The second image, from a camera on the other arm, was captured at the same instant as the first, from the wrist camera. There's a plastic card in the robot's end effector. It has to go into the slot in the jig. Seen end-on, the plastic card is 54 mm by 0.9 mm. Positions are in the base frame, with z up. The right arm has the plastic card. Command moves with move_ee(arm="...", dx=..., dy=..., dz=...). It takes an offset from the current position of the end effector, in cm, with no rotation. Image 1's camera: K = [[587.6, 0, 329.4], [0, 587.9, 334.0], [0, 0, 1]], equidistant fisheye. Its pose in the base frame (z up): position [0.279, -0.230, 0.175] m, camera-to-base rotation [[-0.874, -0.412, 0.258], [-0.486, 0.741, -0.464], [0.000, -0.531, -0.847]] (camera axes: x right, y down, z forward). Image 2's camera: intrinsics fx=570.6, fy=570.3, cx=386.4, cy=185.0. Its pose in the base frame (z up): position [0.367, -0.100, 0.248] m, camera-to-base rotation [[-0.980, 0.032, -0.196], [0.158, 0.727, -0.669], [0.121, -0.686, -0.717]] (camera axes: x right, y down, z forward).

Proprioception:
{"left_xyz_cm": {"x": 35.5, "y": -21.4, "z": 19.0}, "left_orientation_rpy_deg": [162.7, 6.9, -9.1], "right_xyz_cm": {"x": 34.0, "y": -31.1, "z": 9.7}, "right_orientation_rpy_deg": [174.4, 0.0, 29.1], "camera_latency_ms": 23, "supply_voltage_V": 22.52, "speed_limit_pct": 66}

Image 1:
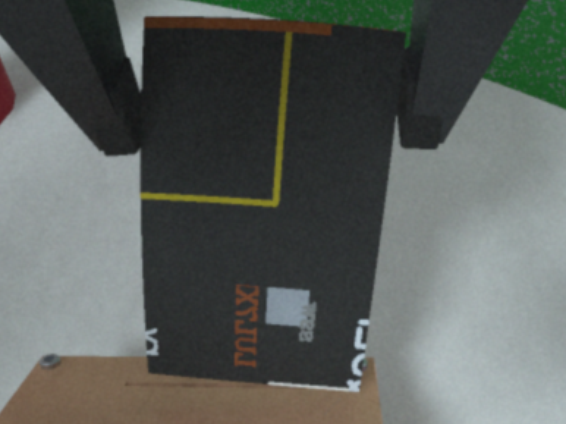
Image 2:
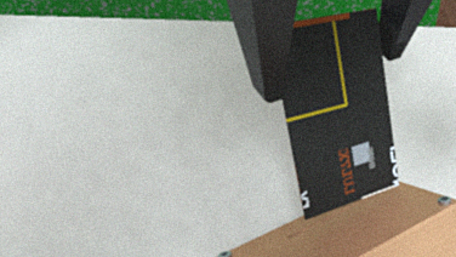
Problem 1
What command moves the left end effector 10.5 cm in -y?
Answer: move_ee(arm="left", dx=0.0, dy=-10.5, dz=0.0)
